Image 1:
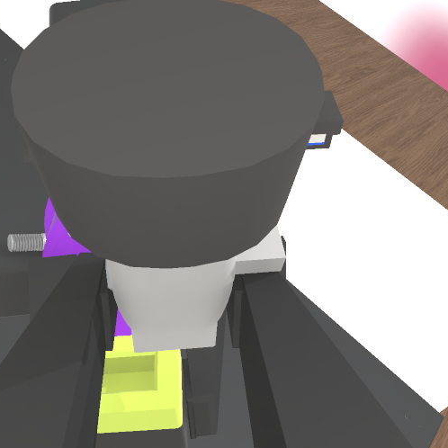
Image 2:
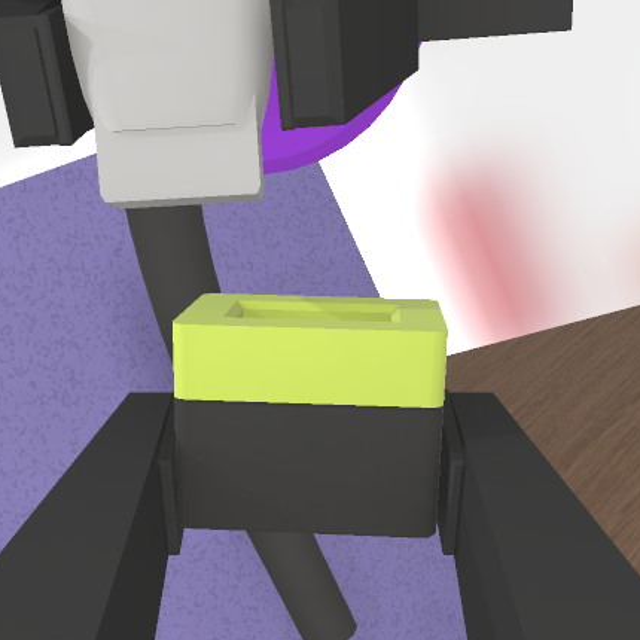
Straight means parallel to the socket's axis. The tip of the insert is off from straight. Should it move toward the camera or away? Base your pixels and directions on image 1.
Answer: toward
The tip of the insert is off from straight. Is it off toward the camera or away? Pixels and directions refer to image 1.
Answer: away
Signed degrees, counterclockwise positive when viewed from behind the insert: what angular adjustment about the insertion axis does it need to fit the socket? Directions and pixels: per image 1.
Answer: -4
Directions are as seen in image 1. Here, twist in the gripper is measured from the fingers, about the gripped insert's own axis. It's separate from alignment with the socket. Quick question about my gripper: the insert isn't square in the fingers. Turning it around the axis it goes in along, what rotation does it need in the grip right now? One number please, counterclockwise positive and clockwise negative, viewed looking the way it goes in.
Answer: -4°
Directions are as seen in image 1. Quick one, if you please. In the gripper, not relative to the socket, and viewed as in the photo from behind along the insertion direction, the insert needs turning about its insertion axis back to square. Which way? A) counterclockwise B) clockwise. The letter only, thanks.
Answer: B
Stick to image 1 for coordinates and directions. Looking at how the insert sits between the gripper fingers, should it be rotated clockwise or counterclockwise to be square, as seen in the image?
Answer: Clockwise
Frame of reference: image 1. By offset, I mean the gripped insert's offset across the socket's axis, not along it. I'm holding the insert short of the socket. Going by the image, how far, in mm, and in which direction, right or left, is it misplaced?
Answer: 14.8 mm, right
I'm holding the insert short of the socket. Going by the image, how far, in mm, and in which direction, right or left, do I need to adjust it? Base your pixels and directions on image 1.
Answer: 14.8 mm, left
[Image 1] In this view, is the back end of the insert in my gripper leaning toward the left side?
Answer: No
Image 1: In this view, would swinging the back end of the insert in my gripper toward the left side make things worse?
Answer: No
